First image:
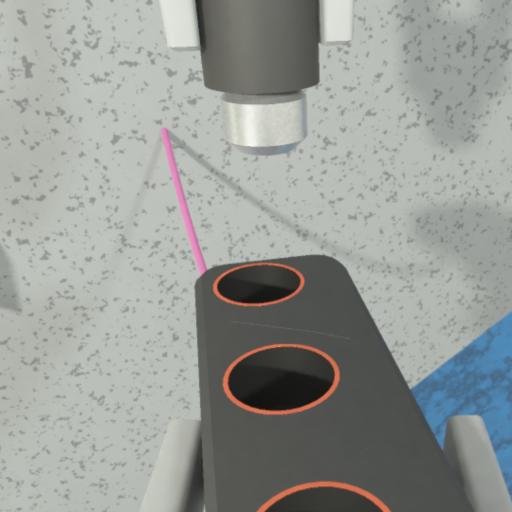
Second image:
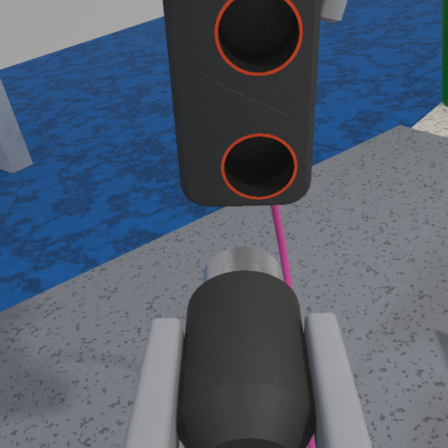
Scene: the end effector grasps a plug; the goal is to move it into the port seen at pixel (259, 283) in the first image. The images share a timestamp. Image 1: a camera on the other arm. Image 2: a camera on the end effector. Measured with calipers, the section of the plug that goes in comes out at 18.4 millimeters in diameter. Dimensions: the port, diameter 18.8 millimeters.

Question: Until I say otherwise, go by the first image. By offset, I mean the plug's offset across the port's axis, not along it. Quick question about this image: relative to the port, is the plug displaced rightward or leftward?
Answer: It's displaced rightward.
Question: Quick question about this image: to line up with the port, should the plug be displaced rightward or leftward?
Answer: It should be displaced leftward.
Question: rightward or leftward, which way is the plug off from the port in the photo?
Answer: rightward
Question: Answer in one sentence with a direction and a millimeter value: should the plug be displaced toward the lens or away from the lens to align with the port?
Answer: It should be displaced 12.0 mm toward the lens.
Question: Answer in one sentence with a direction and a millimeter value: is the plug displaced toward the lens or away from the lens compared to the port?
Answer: It is displaced 12.0 mm away from the lens.
